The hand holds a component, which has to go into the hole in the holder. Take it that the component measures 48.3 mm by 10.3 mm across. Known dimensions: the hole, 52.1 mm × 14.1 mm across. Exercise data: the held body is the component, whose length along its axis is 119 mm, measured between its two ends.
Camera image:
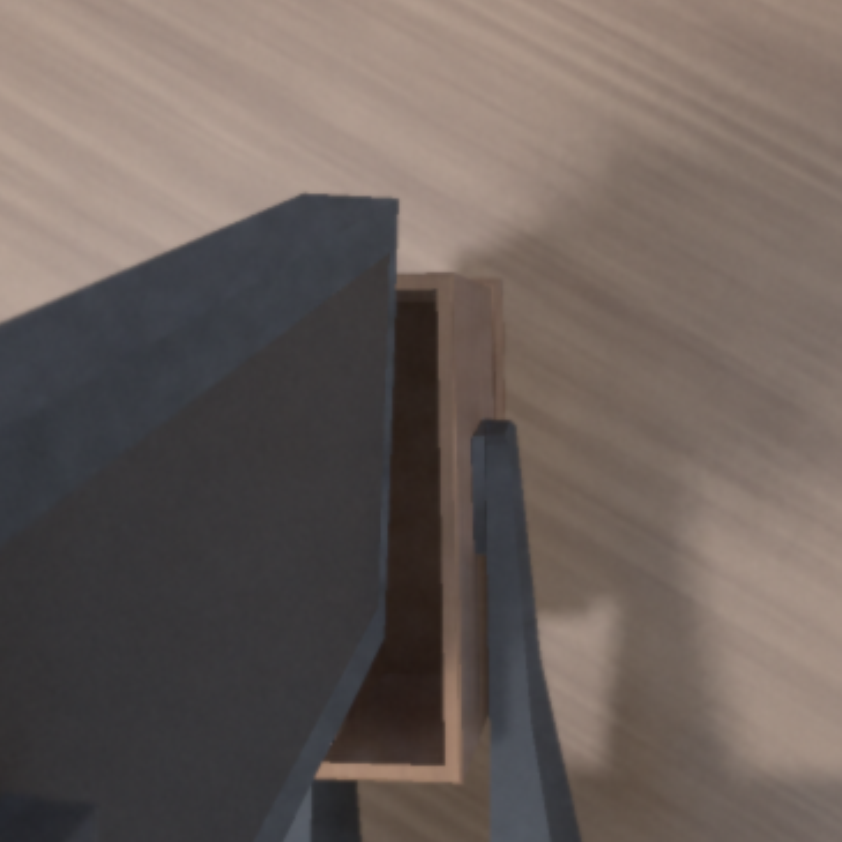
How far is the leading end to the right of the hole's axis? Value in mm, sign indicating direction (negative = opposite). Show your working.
Leading end at [345, 417], hole at [378, 524]
Gap along the axis ≈ 6.1 mm
Pushed straight in, it lands at [355, 415]
Its miss has a component of 22.9 px to the left
Scale that way ≈ 8.87 px/mm
Offset = 22.9 / 8.87 = 2.6 mm
Final answer: -2.6

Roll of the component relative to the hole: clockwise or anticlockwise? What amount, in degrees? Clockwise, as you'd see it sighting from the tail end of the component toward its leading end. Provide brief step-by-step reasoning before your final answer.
Across its leading end, its midline runs from [304, 414] to [387, 421]
Matched to the hole, that would run from [304, 417] to [387, 417]
So it's rolled about 5° clockwise
Final answer: Clockwise, 5°

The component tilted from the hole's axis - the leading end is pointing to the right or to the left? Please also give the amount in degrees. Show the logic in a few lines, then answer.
Leading end at [345, 417]
50 mm back along its center line: [202, 580]
If it were straight, that would be at [225, 448]
The difference has a component of 25.4 px to the left
At about 12.84 px/mm, that's 25.4 / 12.84 = 2.0 mm
Its tail end leans asin(2.0 / 50) = 2° that way, so its leading end points to the right
Final answer: Right, 2°

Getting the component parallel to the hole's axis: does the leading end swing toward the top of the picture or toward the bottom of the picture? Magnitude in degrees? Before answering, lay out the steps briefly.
Leading end at [345, 417]
50 mm back along its center line: [202, 580]
If it were straight, that would be at [225, 448]
The difference has a component of 134.5 px toward the bottom of the picture
At about 13.35 px/mm, that's 134.5 / 13.35 = 10.1 mm
Its tail end leans asin(10.1 / 50) = 12° that way, so its leading end points toward the top of the picture
Final answer: Down, 12°

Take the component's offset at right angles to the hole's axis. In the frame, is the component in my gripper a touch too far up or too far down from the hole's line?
up

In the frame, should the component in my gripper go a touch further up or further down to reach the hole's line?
down

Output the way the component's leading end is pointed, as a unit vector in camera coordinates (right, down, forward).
[0.19, -0.14, 0.97]

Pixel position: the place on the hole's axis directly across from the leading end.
[369, 531]

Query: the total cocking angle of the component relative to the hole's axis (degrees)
12°
